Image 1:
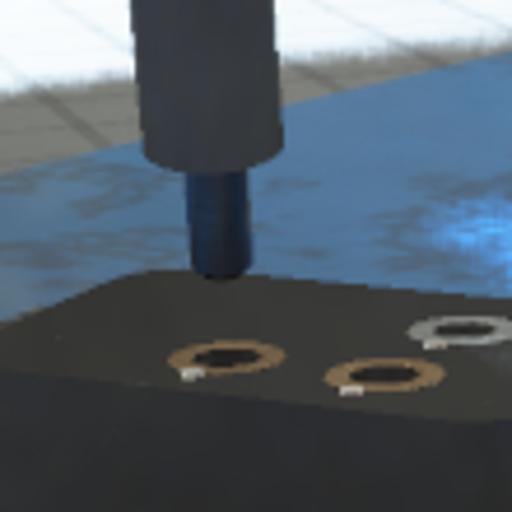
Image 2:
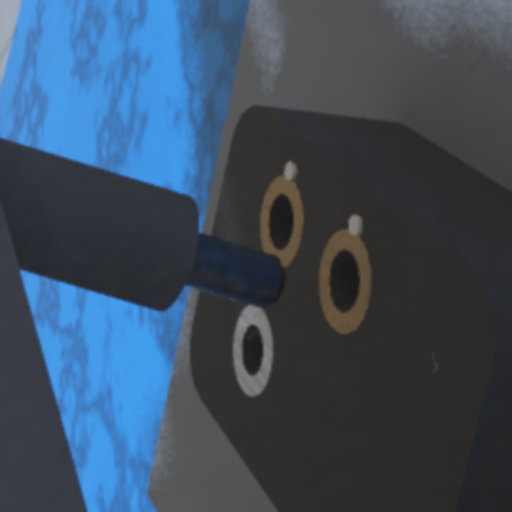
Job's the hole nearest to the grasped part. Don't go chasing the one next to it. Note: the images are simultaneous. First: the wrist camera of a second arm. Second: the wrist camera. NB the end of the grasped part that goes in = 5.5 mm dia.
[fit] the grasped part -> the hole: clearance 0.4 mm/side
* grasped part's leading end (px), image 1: (223, 271)
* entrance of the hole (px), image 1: (226, 358)
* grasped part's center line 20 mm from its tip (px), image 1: (204, 38)
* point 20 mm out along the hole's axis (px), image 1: (210, 119)
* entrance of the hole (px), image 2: (344, 280)
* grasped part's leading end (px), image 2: (276, 284)
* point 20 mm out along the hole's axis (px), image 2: (154, 260)
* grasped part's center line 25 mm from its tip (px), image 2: (40, 212)
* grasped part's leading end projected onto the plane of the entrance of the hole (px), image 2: (343, 291)
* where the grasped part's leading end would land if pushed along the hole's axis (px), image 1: (229, 354)
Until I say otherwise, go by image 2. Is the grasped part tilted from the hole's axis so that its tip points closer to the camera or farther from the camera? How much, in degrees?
closer, 1°
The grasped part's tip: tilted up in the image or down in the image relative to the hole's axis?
down
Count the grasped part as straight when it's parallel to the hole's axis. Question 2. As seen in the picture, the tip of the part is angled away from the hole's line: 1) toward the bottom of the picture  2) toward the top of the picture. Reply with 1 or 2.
1
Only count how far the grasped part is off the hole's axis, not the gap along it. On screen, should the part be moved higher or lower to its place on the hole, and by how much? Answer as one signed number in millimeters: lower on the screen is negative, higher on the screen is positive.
+1.0 mm
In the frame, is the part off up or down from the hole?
down
